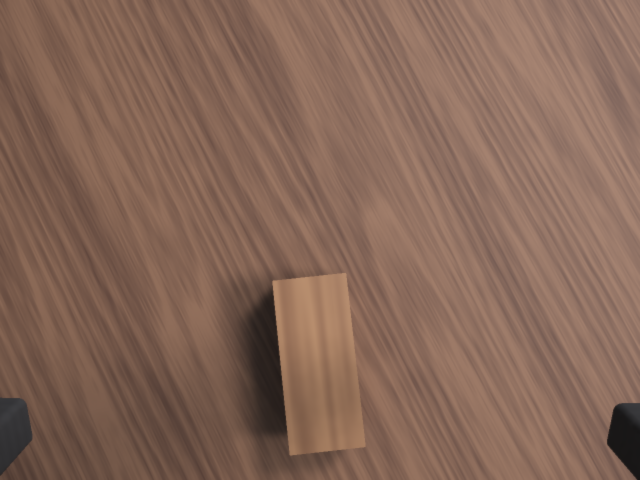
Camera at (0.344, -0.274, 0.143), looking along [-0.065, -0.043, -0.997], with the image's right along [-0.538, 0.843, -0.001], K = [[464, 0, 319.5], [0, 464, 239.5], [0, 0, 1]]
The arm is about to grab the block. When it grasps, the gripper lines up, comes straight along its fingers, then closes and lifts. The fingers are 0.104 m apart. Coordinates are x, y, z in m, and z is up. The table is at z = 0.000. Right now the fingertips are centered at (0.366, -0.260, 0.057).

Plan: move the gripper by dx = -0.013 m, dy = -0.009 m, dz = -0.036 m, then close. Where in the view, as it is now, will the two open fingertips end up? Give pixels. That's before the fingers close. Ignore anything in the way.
(118, 313) and (517, 317)

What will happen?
The fingers miss it, and close on air.

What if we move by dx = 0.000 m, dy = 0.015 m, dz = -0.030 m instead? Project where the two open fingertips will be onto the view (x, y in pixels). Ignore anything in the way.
(156, 415) and (585, 419)
